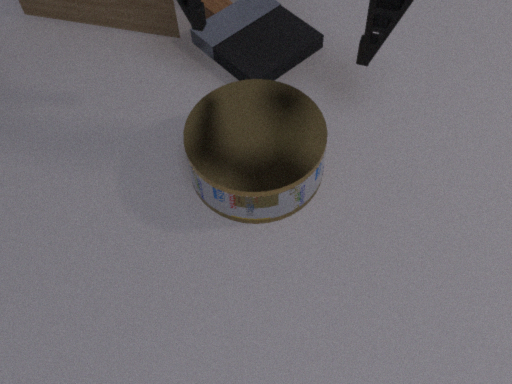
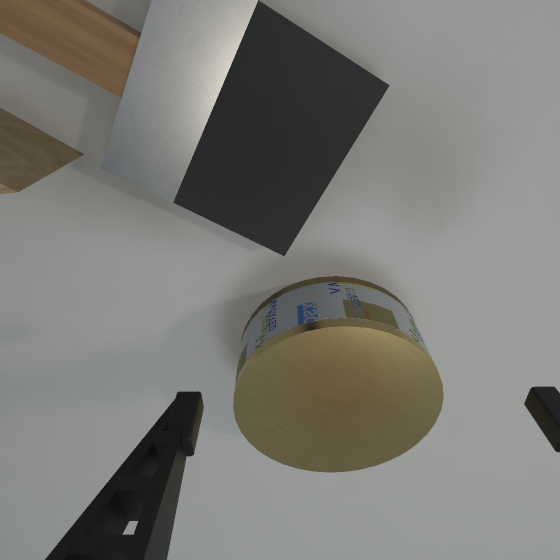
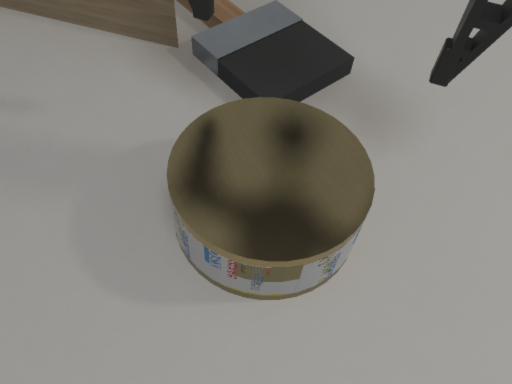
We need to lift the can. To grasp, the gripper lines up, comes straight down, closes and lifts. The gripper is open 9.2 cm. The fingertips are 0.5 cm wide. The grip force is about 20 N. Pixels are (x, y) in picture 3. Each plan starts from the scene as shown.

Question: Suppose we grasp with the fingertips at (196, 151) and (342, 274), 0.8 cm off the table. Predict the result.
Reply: It's held firmly, and lifts cleanly.

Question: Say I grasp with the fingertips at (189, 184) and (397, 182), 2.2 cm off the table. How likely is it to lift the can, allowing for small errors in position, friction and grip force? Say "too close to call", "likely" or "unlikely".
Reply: unlikely

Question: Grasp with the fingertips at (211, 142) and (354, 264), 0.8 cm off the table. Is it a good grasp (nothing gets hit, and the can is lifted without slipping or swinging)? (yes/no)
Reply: yes
